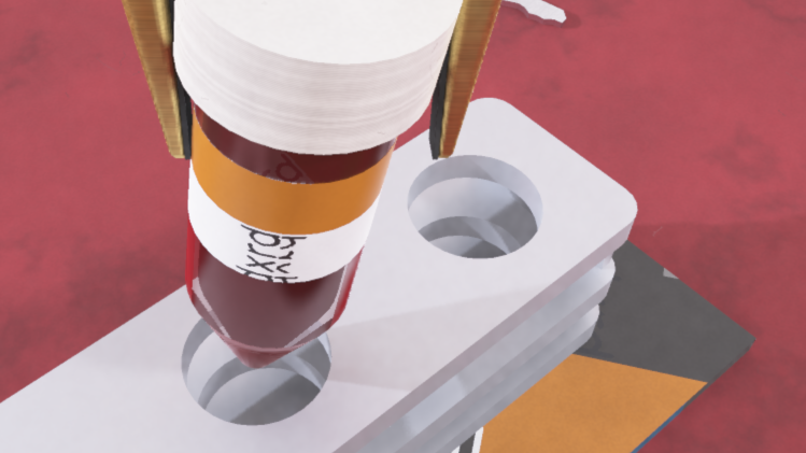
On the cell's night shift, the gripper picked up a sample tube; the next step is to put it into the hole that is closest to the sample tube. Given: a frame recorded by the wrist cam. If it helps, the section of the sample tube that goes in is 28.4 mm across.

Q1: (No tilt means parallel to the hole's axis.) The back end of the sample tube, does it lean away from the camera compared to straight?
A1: No
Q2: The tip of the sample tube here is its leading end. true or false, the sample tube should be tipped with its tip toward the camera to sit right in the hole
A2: true
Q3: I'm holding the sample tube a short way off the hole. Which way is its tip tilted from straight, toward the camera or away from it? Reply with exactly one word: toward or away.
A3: away
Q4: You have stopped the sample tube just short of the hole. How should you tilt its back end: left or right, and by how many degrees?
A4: Left, 9°
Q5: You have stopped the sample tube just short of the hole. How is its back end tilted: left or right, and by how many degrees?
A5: Right, 9°
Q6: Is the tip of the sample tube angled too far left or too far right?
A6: Too far left
